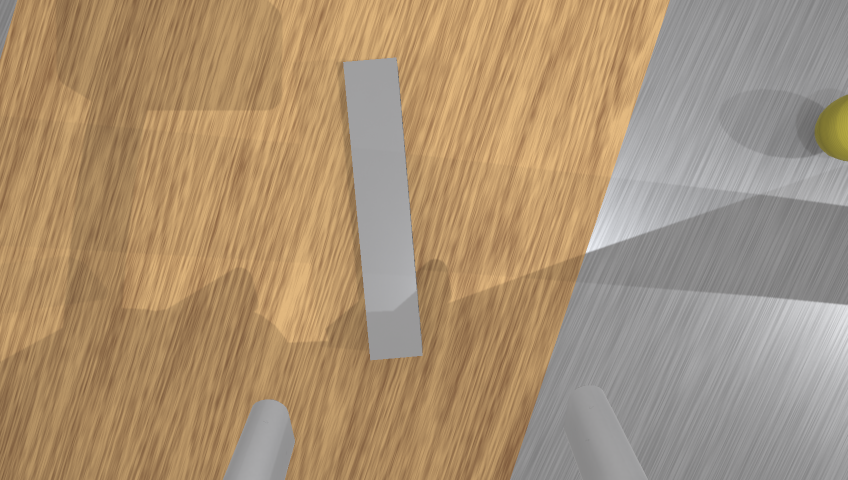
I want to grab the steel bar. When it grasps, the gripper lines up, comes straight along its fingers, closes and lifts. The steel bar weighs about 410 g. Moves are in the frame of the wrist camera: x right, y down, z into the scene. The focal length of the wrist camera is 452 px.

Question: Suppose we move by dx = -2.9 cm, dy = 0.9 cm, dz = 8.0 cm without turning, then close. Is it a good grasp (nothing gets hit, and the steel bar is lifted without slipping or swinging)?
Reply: No
